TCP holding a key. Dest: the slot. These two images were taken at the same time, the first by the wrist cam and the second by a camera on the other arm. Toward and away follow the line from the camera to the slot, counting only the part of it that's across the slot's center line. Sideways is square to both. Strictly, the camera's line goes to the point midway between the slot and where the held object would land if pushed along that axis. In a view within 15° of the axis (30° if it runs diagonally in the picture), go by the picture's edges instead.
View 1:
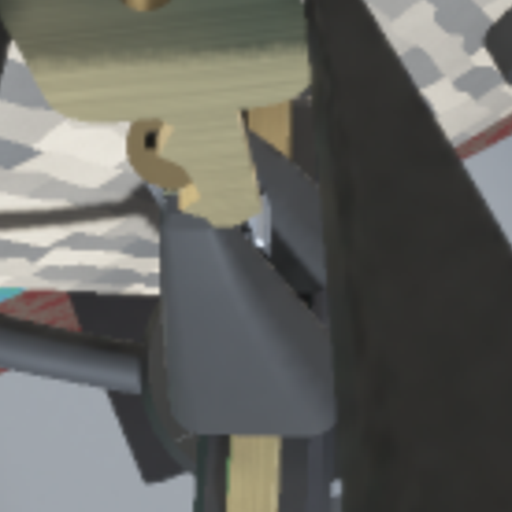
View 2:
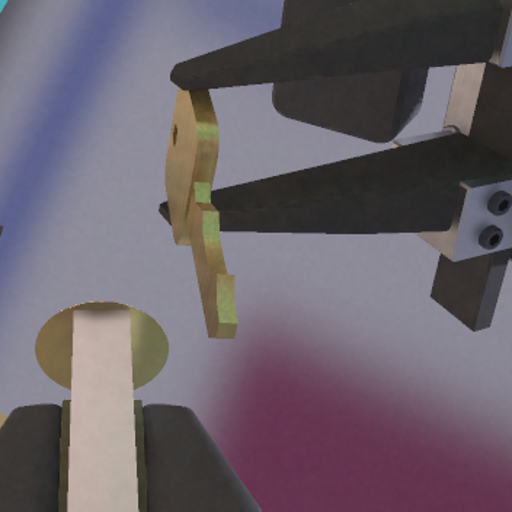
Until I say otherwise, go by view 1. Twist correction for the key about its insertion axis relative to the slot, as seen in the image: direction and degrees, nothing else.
clockwise 6°
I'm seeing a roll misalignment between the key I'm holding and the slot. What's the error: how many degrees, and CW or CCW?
6° CCW
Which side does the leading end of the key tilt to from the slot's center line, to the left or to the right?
left
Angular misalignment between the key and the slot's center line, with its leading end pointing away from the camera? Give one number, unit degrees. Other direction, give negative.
0
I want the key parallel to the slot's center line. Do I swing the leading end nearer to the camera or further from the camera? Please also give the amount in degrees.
0°
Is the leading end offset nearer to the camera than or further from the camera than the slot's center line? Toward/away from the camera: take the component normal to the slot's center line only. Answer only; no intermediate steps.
nearer
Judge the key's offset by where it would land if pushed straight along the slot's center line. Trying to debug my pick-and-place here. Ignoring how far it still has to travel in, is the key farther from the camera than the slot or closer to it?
Closer
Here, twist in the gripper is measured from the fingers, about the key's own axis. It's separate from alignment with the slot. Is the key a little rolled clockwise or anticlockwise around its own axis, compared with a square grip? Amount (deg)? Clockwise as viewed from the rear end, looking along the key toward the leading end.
anticlockwise, 3°
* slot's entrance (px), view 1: (178,139)
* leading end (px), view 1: (225,216)
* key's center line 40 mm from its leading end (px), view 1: (161,25)
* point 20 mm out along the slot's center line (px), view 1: (144,64)
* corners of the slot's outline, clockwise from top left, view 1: (146,130), (213,128), (212,148), (144,149)
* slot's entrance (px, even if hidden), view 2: (101,350)
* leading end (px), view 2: (226,330)
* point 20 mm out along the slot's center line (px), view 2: (101,231)
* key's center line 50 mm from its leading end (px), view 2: (182,125)
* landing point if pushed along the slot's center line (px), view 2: (240,405)
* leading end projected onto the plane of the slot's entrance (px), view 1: (240,249)
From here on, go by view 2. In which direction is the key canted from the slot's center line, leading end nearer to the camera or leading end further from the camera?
nearer
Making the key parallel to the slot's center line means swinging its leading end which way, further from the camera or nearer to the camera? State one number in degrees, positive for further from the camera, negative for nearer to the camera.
2
